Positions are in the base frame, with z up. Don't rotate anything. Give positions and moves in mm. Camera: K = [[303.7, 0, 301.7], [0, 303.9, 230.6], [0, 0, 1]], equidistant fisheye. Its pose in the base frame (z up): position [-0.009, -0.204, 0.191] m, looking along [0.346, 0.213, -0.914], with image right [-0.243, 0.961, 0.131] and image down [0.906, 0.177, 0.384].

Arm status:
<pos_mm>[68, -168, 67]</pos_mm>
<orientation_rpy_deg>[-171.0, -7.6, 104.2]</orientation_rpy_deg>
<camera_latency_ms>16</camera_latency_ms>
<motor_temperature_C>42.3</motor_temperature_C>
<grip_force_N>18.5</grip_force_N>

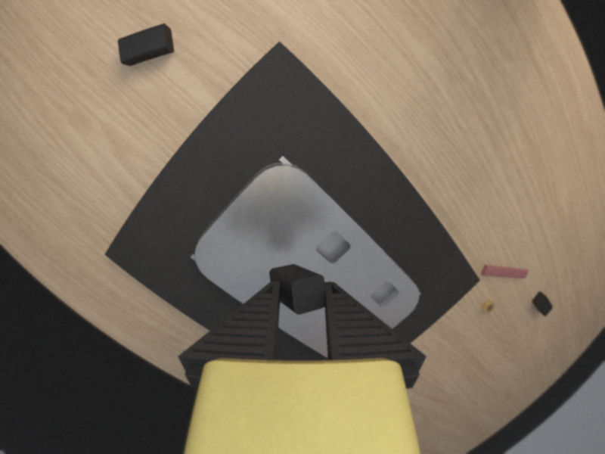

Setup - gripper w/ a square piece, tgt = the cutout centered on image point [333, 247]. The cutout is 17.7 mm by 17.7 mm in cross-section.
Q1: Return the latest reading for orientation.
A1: [-171.0, -7.6, 104.2]

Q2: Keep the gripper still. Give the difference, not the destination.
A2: [0, 0, 0]

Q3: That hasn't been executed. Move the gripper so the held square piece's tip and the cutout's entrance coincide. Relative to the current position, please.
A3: [-13, 31, -26]
